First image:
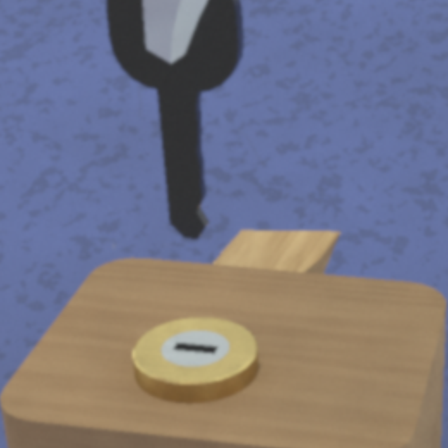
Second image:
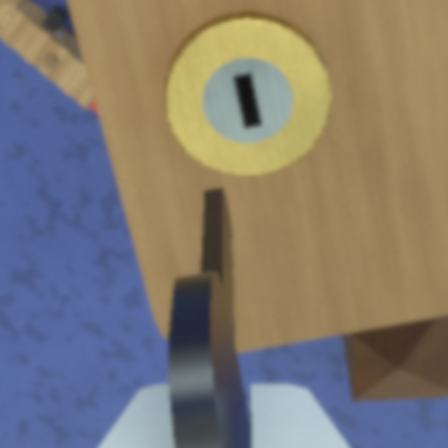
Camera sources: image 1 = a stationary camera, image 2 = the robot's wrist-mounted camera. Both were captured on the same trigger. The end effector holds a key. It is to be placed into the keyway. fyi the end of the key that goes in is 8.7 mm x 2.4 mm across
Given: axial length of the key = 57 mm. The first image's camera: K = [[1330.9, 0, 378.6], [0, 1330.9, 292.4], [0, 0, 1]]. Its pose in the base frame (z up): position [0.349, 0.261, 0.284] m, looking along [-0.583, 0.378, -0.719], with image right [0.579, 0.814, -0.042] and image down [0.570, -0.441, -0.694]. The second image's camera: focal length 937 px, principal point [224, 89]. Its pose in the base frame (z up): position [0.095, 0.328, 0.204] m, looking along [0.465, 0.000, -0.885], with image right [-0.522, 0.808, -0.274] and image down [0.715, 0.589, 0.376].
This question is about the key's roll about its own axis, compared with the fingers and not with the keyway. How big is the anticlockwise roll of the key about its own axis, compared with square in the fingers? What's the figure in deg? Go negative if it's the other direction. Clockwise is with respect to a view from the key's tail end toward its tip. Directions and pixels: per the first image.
+10.1
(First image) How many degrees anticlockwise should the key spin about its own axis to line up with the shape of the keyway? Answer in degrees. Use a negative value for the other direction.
+1.7
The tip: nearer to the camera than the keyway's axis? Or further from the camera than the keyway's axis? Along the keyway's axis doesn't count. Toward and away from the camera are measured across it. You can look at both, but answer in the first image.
Nearer
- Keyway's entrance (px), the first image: [195, 348]
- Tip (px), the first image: [193, 236]
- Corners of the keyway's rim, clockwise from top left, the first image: [176, 342], [218, 346], [214, 354], [172, 349]
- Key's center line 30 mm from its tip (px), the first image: [181, 96]
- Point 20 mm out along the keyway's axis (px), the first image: [189, 267]
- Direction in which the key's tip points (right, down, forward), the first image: [0.01, 0.87, 0.49]
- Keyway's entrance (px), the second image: [247, 101]
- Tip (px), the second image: [219, 208]
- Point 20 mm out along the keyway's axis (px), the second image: [252, 149]
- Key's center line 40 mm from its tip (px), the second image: [217, 400]
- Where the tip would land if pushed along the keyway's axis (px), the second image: [219, 124]
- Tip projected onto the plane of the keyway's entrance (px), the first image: [202, 362]
